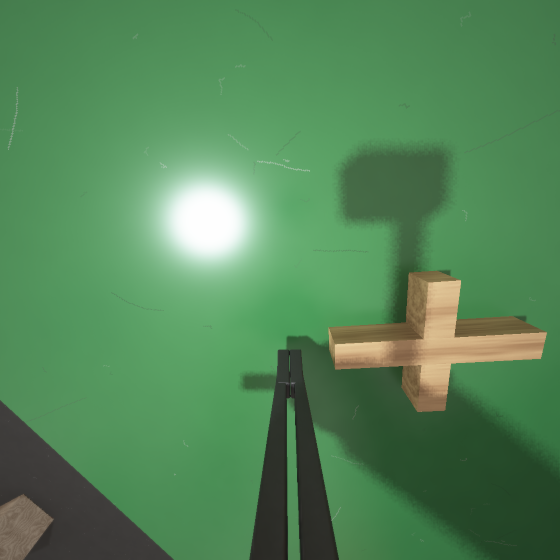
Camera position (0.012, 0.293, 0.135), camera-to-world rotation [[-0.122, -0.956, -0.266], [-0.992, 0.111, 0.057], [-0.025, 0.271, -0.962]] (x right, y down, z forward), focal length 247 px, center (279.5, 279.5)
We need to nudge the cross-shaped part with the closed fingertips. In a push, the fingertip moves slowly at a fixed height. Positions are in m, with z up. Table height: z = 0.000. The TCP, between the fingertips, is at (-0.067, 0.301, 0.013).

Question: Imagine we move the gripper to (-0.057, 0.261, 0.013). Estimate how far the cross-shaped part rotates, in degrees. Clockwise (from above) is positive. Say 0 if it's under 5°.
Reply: 6
